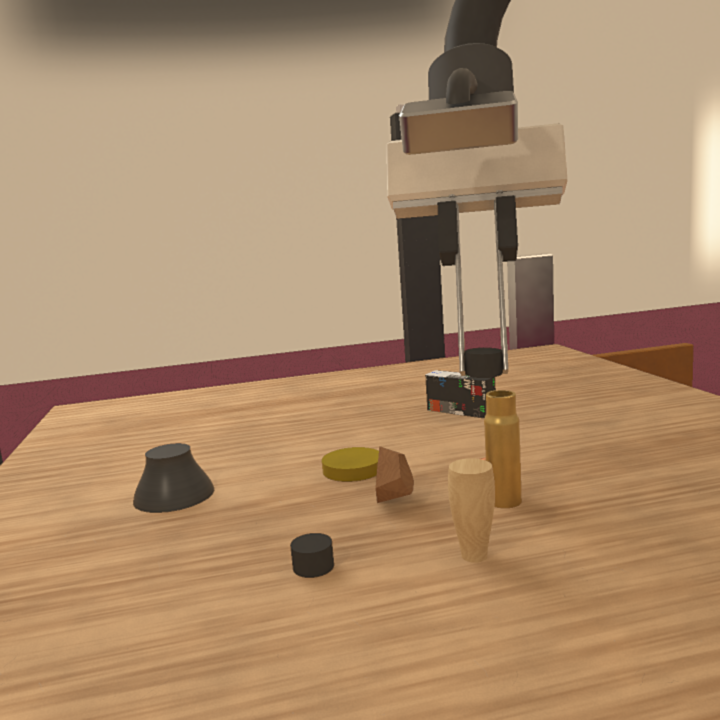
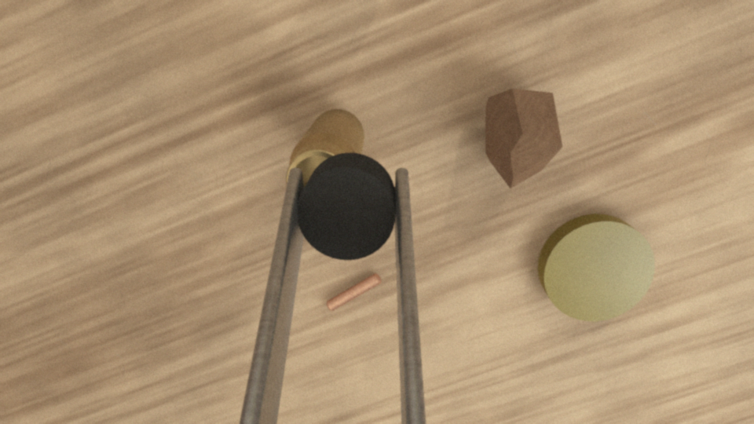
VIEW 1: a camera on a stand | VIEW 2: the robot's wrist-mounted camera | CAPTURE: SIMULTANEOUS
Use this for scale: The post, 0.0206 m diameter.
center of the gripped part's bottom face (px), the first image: (483, 374)
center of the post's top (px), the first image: (500, 393)
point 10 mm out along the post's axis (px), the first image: (500, 379)
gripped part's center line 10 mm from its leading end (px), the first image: (483, 360)
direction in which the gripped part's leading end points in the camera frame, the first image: [0.05, 0.98, 0.19]
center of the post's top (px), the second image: (317, 181)
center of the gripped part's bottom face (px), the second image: (351, 195)
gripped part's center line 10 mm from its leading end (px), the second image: (348, 207)
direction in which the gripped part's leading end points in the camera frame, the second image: [0.04, -0.33, 0.94]
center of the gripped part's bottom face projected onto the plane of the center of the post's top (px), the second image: (353, 182)
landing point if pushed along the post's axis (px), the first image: (484, 394)
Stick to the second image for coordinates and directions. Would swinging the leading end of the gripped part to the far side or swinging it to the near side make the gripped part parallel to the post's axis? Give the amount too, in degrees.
2° to the far side
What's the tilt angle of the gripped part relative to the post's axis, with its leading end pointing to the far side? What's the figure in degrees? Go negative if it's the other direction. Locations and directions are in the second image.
-2
